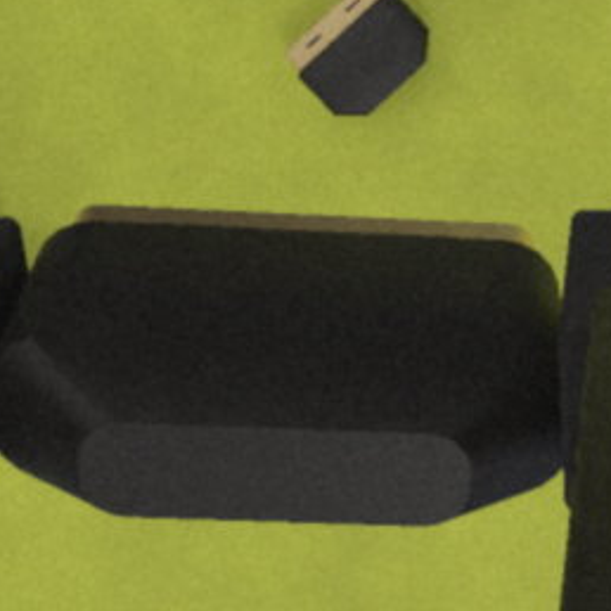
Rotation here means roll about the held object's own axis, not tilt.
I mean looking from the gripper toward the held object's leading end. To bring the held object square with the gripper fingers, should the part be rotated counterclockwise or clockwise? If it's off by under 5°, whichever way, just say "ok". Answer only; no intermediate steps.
counterclockwise

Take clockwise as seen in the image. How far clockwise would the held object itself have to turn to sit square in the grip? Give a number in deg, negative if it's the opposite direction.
-7

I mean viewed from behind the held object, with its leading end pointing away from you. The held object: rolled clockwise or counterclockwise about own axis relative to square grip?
clockwise

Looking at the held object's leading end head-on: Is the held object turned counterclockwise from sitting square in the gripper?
yes
